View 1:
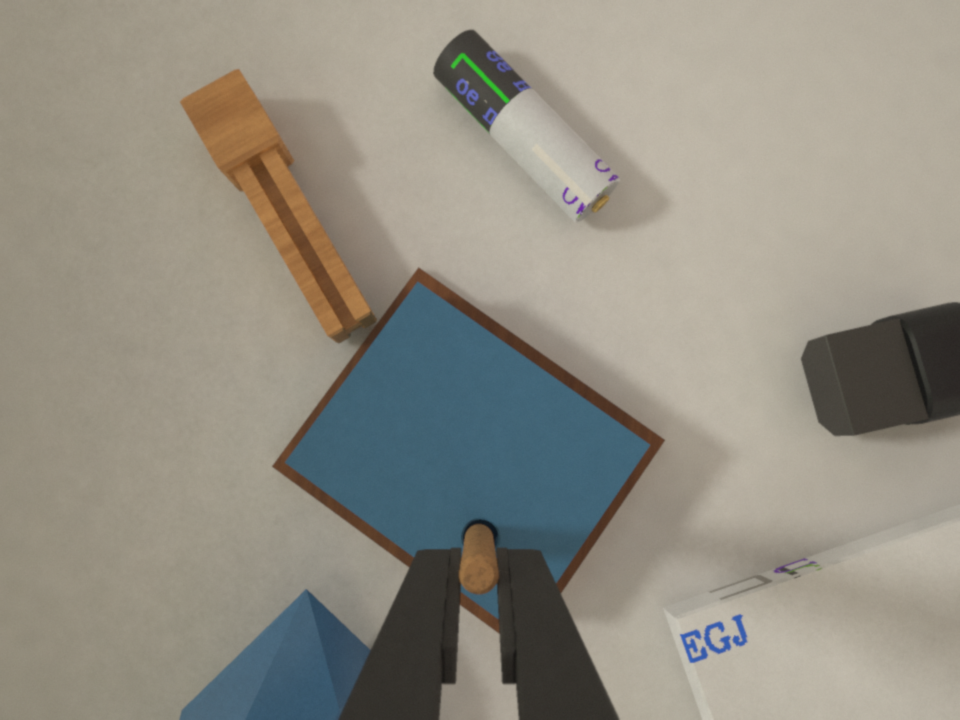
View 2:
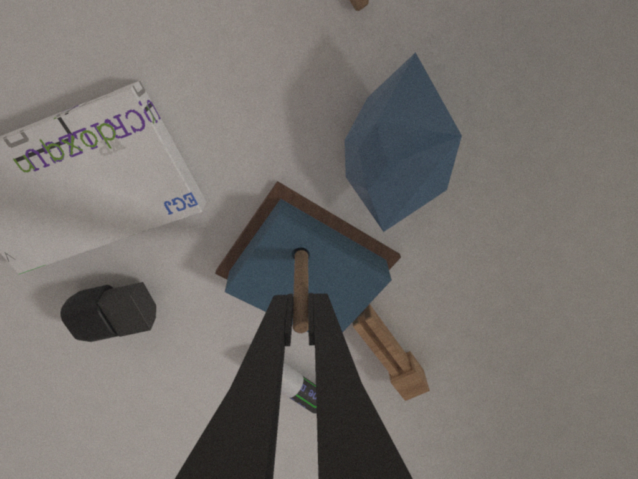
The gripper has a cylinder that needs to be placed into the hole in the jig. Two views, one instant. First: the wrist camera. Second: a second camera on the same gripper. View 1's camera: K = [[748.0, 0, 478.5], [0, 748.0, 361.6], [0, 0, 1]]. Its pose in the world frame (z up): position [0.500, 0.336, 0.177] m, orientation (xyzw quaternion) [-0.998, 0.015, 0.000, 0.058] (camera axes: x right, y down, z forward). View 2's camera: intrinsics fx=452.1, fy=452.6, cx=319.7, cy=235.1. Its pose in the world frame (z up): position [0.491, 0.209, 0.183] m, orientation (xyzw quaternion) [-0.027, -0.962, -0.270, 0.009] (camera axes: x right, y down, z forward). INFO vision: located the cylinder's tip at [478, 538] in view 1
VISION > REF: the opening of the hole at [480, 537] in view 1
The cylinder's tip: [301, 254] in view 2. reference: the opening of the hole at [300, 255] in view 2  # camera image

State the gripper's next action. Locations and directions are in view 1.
It's lined up and straight, so push it straight in.
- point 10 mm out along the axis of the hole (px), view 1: [480, 543]
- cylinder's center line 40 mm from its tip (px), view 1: [478, 568]
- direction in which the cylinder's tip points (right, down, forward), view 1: [0.00, 0.12, 0.99]
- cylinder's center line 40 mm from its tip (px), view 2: [300, 317]
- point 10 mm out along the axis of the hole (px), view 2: [300, 268]
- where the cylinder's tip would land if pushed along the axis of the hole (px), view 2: [301, 254]
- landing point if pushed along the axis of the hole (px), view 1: [478, 538]
